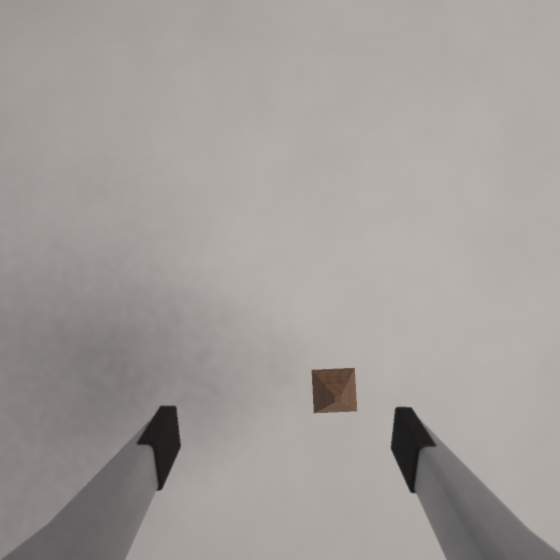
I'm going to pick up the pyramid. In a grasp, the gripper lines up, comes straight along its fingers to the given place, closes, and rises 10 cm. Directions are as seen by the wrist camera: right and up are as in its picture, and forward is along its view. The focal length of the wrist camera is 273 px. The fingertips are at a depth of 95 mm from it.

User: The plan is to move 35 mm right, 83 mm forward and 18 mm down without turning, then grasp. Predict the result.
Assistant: It slips out of the fingers as they lift.

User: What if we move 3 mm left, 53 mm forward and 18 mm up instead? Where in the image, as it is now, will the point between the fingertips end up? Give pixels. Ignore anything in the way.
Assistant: (277, 340)

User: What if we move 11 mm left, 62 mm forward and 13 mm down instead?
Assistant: (264, 391)

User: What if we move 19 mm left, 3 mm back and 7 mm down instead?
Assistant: (228, 452)
